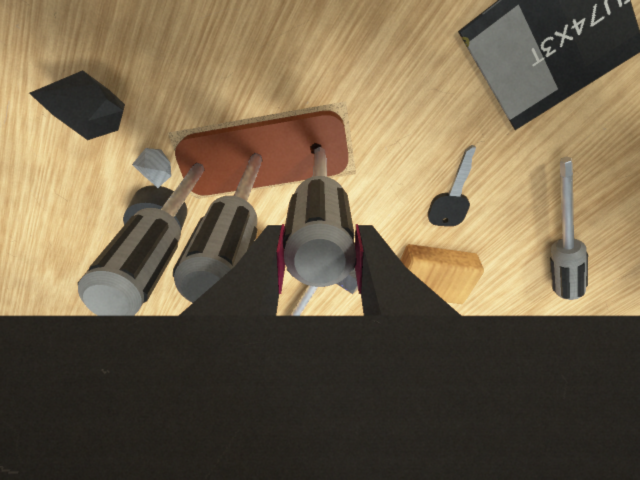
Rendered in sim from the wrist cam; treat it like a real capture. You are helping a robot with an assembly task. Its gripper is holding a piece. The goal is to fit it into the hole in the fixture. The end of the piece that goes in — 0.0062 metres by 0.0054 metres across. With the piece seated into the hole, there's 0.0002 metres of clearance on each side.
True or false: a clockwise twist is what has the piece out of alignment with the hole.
True
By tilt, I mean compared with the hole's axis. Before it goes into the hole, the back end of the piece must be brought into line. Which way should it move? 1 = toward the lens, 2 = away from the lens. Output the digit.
2
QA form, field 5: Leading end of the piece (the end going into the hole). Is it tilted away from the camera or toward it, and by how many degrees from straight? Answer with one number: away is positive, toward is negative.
6°
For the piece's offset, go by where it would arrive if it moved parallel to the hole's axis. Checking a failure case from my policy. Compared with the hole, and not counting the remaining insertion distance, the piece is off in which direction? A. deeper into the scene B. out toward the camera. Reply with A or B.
A
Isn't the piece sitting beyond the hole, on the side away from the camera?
Yes
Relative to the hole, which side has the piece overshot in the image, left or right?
Right
